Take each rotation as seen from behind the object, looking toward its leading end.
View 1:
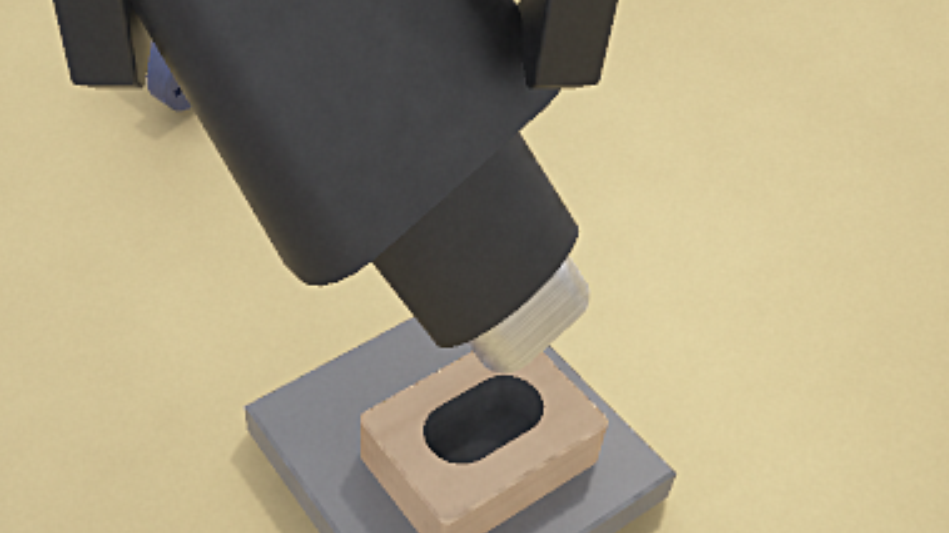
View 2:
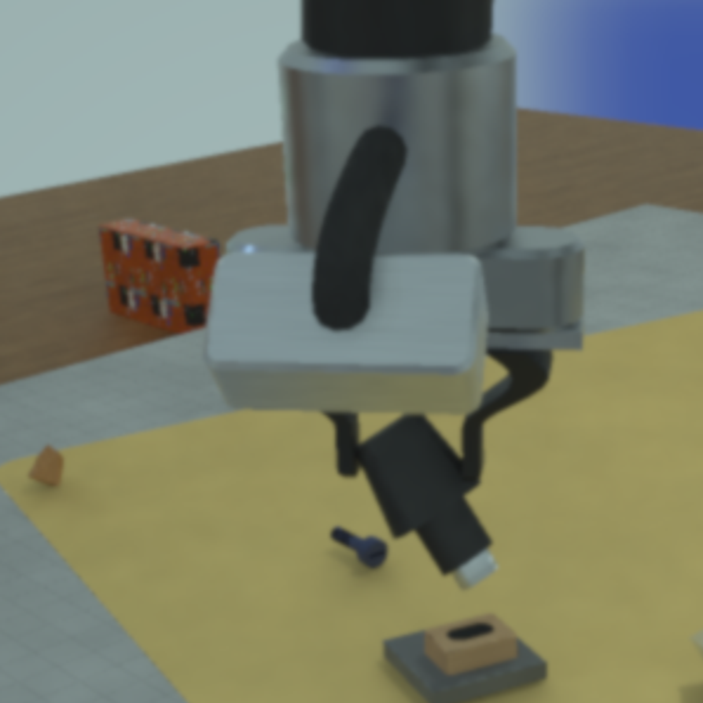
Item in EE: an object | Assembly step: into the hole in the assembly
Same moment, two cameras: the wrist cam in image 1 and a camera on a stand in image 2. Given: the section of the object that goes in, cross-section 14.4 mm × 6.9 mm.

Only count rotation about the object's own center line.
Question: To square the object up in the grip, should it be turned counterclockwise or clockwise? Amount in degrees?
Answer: clockwise, 28°

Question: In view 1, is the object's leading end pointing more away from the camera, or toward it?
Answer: away
